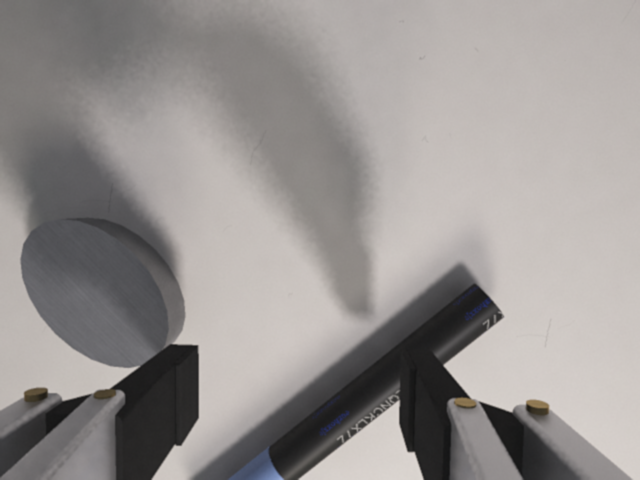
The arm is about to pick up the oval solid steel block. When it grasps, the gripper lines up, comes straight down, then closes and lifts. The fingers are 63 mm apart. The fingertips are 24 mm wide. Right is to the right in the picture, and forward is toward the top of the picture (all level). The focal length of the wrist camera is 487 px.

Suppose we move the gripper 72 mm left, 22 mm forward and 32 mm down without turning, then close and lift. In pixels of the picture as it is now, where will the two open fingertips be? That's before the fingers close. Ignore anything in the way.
[33, 293] and [197, 296]

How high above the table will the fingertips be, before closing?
7 mm

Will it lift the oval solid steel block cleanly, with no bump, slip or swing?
Yes.
